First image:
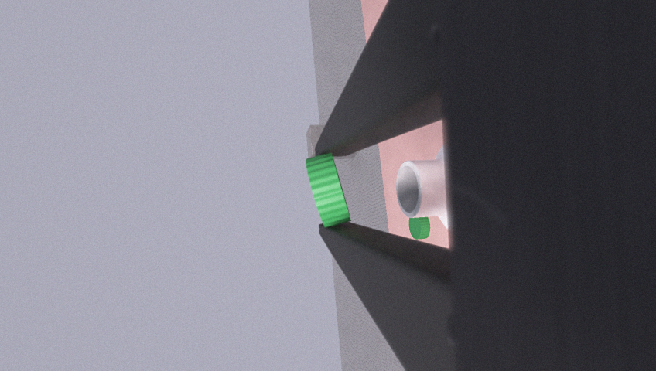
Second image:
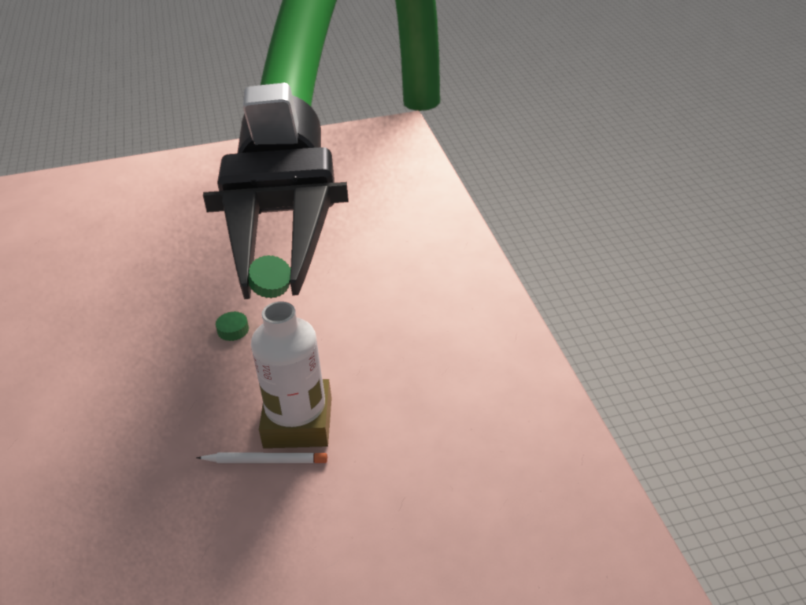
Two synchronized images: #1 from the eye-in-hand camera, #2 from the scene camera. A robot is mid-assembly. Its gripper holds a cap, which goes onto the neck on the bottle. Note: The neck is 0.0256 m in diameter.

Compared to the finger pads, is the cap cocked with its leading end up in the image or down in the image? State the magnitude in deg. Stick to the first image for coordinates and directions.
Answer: 13° up
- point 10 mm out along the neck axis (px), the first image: (386, 190)
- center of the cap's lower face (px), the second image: (269, 281)
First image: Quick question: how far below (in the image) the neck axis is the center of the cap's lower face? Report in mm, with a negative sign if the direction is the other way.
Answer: -3
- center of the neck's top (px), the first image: (407, 189)
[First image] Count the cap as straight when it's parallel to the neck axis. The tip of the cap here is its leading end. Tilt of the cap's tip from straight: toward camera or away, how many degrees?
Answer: Toward, 16°
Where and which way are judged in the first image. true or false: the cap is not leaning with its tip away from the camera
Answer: true
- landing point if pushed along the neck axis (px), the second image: (274, 312)
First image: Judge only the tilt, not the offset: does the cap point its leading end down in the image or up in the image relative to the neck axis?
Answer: up
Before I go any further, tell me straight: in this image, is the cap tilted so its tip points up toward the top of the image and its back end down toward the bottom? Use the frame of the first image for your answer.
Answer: Yes
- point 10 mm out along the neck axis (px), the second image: (276, 301)
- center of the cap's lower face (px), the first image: (341, 186)
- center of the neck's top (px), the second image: (278, 311)
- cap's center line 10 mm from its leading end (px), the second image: (270, 273)
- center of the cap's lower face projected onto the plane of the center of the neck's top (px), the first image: (407, 182)
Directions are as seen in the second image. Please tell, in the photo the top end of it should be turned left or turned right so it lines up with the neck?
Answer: left
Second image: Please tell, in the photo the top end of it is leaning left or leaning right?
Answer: right
